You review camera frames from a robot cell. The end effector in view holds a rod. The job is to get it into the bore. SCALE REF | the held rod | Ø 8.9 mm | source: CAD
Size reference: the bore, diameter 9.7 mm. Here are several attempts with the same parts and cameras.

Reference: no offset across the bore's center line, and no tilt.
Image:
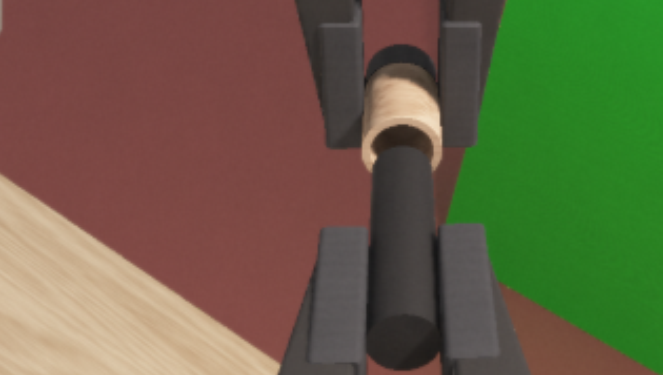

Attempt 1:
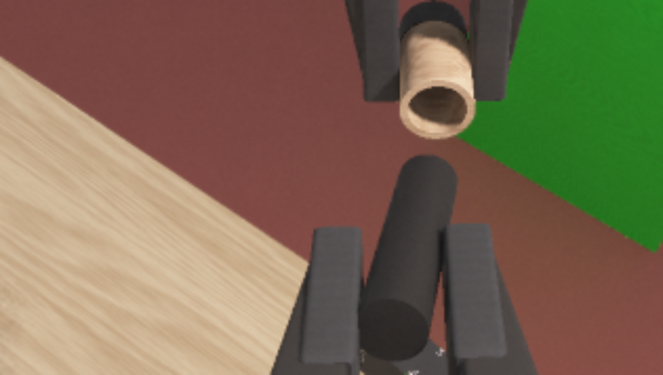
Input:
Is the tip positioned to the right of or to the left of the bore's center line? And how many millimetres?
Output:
2.0 mm left
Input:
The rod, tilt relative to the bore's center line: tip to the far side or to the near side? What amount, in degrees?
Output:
13.2 deg to the far side
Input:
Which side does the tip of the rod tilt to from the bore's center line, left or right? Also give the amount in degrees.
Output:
8.1 deg right
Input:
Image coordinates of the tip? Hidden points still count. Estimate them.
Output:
[427, 181]
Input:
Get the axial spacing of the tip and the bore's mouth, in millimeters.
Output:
16.8

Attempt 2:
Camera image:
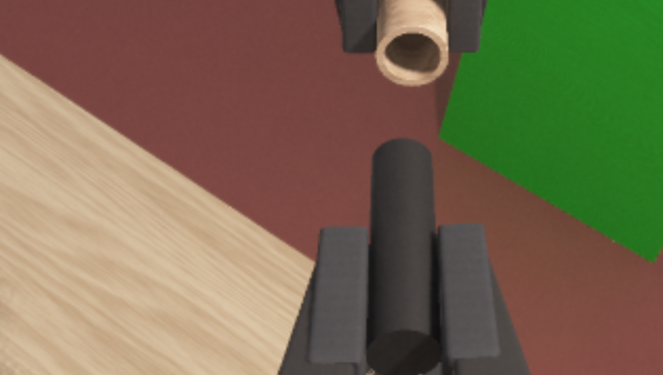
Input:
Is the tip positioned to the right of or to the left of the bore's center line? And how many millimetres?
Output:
1.9 mm left
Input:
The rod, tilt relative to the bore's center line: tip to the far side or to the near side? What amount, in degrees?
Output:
0.0 deg
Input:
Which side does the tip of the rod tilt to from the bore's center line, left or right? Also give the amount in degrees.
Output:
0.0 deg
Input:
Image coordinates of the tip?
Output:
[402, 161]
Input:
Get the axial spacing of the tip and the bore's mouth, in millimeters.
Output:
27.0

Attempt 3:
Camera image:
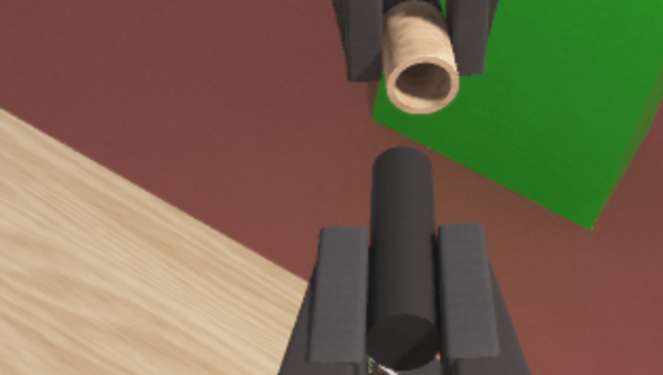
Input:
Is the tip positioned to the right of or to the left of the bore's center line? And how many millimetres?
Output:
5.4 mm left
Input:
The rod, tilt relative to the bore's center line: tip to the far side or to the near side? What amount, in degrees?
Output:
8.4 deg to the far side
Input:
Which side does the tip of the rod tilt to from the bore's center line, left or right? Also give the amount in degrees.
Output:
4.3 deg right
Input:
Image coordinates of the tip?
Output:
[402, 171]
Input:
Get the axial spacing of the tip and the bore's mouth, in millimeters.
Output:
22.6

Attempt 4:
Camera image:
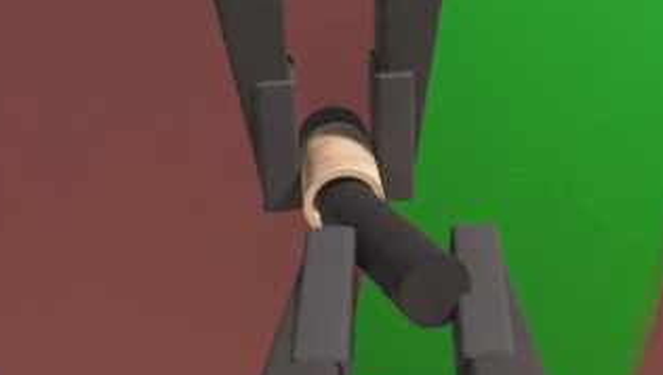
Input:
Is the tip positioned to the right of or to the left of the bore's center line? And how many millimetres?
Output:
0.4 mm right
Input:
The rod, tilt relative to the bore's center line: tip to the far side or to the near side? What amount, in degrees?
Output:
10.6 deg to the far side
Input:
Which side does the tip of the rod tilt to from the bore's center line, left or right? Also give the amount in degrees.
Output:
13.7 deg left
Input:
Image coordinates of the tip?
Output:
[348, 211]
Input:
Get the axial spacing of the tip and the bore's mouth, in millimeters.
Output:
5.2

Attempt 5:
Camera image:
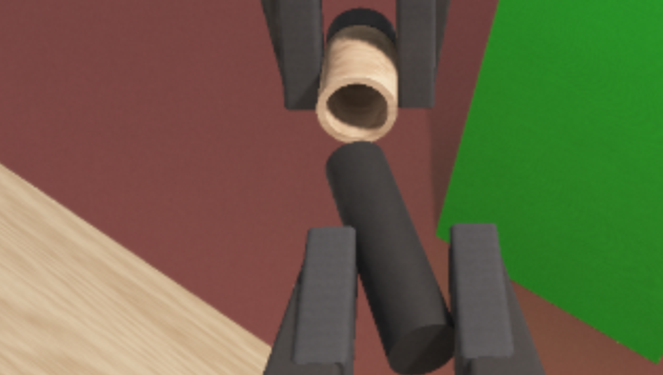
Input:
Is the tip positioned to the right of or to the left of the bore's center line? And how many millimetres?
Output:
0.2 mm right
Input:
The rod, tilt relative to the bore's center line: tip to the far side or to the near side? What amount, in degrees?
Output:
4.9 deg to the near side
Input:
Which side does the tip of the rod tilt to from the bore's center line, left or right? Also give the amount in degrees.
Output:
15.9 deg left
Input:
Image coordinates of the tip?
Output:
[355, 164]
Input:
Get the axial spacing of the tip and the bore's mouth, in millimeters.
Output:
11.4

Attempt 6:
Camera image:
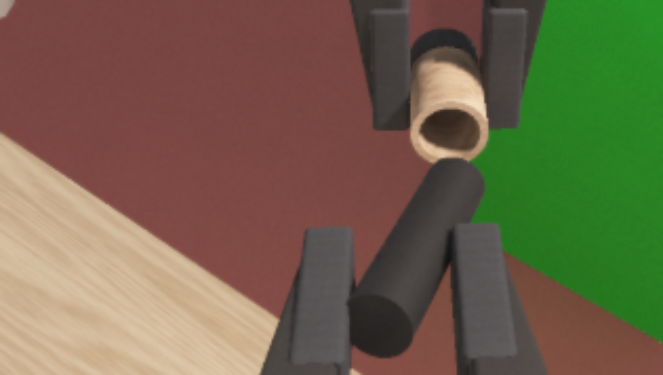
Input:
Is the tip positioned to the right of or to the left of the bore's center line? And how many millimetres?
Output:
0.3 mm right
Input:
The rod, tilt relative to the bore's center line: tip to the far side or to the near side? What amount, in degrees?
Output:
9.4 deg to the far side
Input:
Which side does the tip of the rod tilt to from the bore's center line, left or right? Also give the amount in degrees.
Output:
17.9 deg right
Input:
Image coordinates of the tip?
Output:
[455, 183]
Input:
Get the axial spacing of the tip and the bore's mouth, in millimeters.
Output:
10.8
